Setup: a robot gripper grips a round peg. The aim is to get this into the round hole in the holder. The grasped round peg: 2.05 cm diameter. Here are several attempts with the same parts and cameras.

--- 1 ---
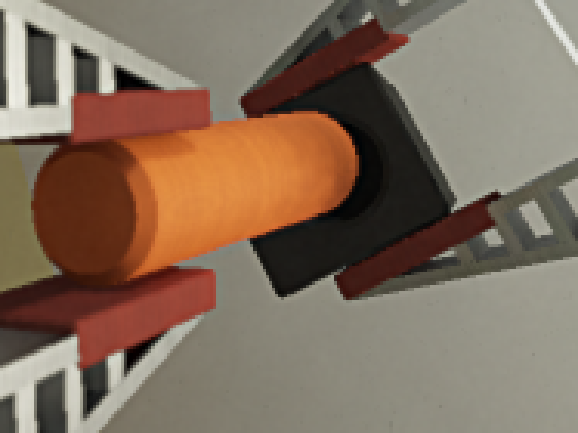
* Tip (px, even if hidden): [312, 162]
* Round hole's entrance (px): [330, 171]
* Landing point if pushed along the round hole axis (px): [320, 162]

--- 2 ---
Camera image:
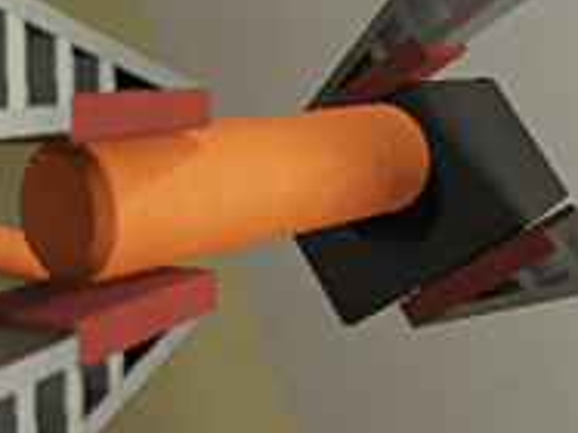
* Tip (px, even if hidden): [387, 156]
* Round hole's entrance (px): [384, 197]
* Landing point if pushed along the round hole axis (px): [405, 151]

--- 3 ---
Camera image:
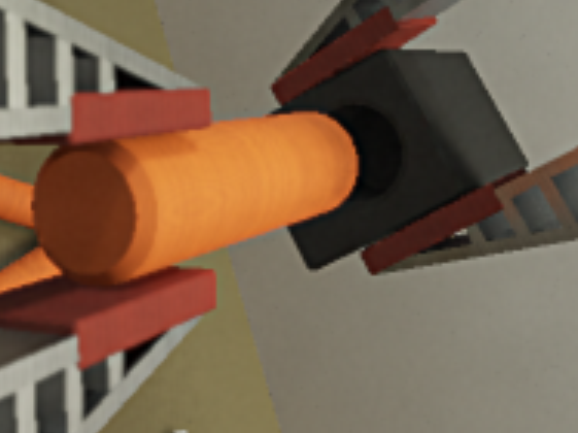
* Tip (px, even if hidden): [312, 162]
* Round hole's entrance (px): [352, 153]
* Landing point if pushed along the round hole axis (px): [352, 153]

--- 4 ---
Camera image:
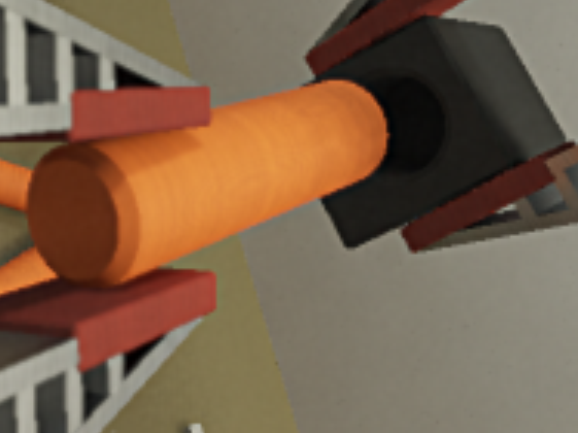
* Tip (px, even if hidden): [343, 130]
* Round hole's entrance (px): [392, 125]
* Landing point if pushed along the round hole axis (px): [373, 125]
